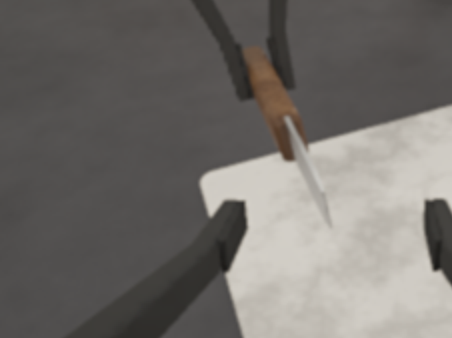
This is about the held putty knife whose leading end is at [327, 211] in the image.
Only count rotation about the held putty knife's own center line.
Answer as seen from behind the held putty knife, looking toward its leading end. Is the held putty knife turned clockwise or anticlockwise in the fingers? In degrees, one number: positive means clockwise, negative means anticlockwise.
+5
